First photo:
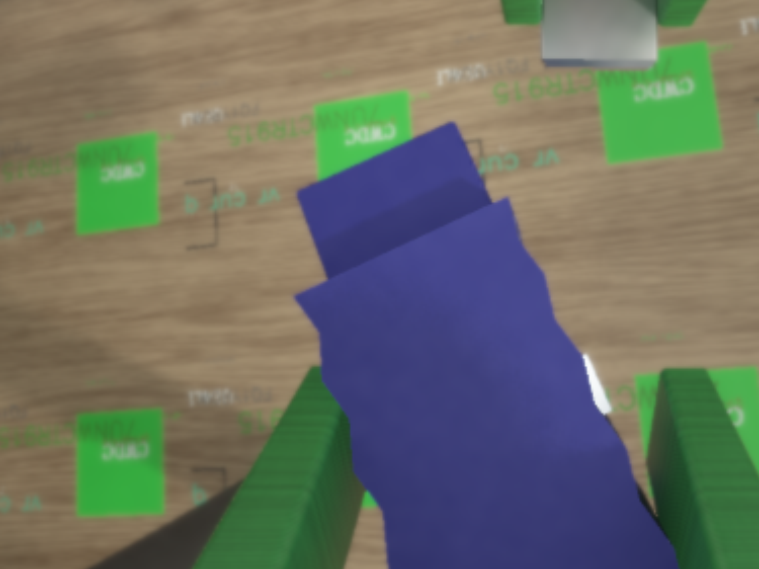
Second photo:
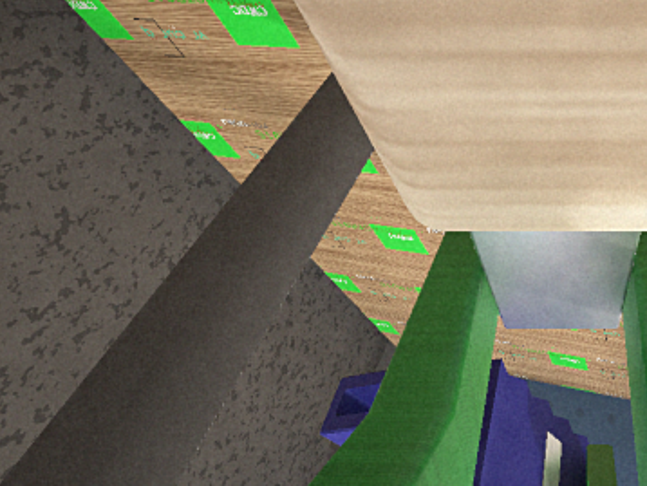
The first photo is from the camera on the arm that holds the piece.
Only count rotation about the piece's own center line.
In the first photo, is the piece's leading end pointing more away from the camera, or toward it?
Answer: away
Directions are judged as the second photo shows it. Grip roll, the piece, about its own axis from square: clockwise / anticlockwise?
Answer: clockwise
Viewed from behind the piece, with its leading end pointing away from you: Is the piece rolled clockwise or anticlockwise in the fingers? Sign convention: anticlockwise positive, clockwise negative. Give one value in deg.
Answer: 3
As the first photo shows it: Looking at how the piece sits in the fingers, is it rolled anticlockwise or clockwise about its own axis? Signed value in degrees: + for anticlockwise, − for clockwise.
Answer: 3
